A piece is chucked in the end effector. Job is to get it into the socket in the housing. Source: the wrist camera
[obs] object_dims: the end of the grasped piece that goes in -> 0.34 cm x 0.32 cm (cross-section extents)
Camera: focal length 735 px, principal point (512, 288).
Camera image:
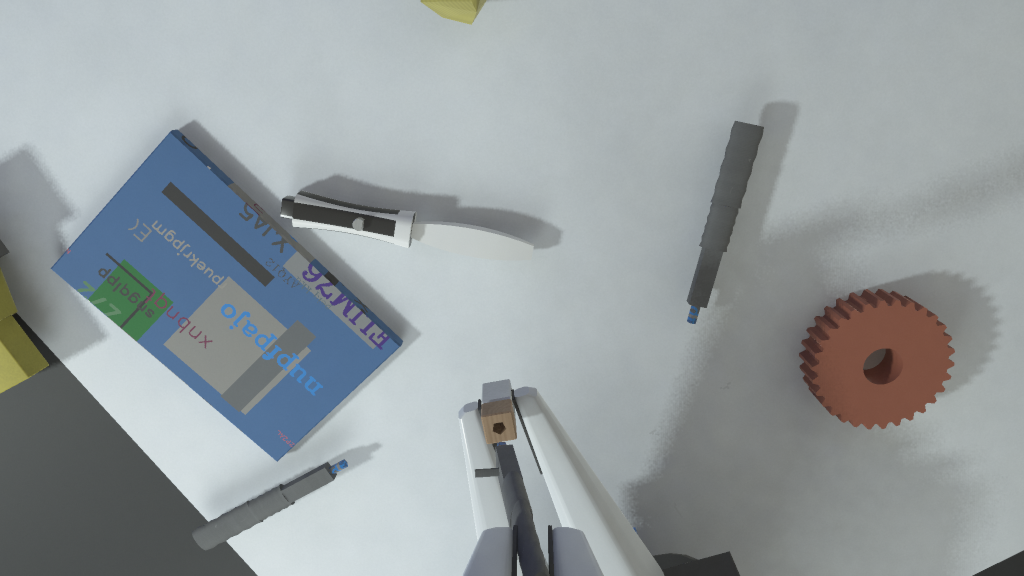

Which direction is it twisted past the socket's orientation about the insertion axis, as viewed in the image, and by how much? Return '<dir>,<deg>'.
clockwise,9

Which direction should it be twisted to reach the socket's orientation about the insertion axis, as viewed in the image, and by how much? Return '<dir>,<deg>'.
counterclockwise,9

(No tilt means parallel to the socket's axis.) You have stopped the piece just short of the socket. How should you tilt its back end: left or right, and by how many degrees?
Left, 5°

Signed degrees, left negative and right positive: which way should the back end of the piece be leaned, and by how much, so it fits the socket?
-5°

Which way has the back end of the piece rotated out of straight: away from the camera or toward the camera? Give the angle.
Toward the camera, 7°

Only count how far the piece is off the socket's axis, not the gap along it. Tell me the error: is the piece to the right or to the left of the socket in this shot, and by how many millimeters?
To the right, 0.6 millimeters

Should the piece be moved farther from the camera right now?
No
